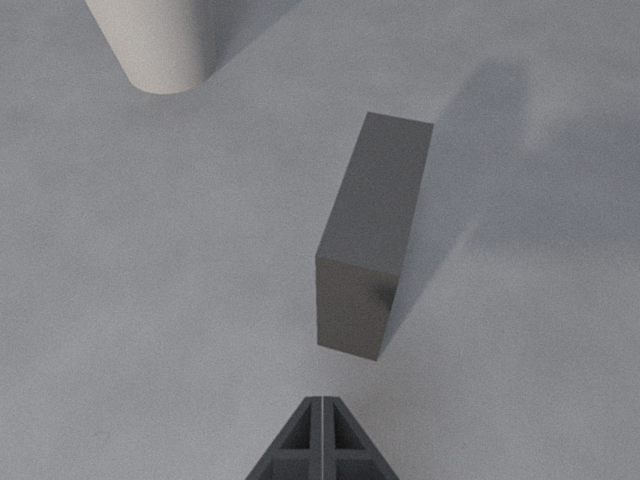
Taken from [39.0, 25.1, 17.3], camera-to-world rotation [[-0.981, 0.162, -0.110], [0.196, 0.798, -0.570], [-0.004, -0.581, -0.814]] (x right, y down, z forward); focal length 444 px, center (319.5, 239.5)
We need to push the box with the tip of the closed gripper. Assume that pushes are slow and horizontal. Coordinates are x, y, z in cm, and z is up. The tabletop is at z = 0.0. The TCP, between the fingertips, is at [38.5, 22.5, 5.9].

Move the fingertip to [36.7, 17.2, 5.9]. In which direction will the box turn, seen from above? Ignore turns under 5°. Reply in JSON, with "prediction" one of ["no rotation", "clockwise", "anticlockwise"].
{"prediction": "clockwise"}
